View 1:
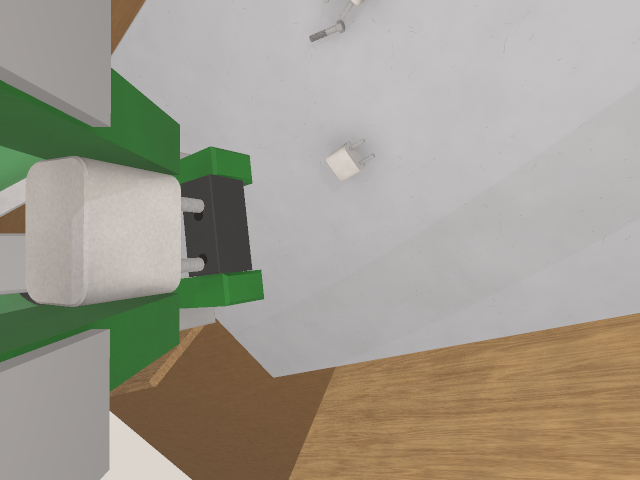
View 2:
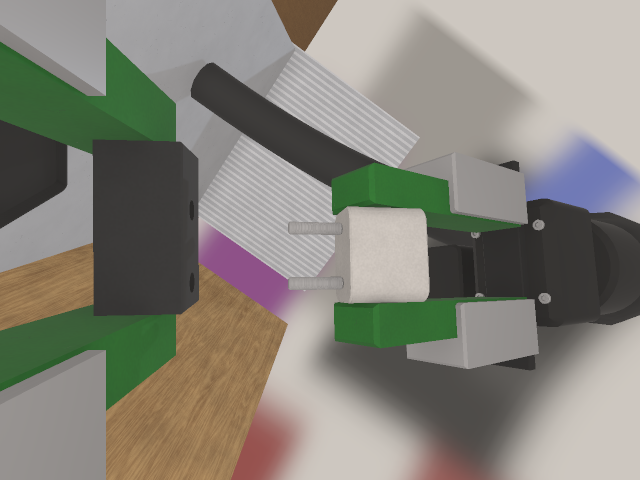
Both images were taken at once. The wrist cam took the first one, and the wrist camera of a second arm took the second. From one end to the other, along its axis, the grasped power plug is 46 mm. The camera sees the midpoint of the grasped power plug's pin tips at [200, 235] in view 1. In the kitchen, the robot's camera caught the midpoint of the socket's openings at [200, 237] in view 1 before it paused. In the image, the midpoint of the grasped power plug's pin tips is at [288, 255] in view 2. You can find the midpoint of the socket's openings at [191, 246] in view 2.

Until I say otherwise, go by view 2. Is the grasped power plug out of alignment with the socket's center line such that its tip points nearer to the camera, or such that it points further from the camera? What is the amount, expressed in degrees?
6° nearer
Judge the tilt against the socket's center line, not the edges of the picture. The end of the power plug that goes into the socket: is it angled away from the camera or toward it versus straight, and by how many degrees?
Toward the camera, 6°
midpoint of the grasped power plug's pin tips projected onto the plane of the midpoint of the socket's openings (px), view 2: [210, 255]
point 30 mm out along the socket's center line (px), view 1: [135, 236]
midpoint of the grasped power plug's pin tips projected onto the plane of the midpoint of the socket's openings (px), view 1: [252, 236]
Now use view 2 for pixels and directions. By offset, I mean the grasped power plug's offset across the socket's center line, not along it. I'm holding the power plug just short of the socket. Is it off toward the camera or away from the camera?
It's off away from the camera.
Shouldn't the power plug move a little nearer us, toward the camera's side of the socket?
Yes
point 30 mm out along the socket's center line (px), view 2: [305, 246]
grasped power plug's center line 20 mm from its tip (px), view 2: [345, 255]
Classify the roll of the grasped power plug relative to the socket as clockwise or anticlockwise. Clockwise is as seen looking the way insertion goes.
clockwise
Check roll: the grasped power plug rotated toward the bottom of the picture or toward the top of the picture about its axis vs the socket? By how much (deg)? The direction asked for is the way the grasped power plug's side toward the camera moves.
8° up
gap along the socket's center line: 25.8 mm
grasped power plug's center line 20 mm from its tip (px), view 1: [150, 234]
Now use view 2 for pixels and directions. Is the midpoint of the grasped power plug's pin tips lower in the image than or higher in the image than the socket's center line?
lower
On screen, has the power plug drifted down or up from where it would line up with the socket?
Down
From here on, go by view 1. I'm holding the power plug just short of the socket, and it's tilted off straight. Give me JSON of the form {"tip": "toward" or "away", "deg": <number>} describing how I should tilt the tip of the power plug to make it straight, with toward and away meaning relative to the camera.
{"tip": "toward", "deg": 6}
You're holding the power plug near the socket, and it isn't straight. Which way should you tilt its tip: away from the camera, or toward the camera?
toward
